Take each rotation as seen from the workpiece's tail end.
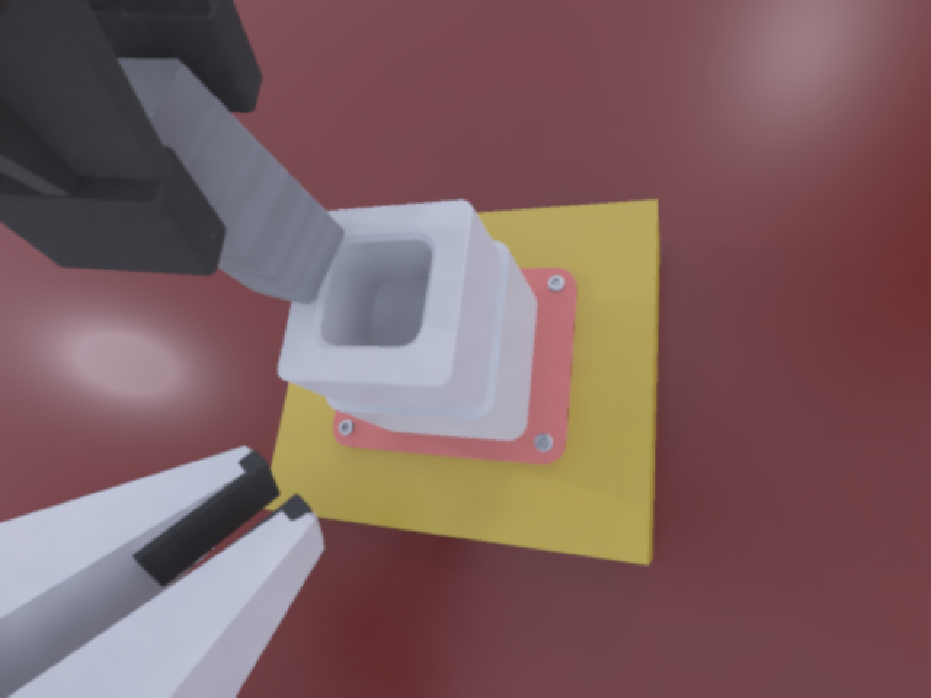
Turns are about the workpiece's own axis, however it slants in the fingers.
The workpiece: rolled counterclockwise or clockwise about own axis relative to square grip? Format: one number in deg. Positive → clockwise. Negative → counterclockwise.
18
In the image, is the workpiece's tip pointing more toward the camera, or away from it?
Away
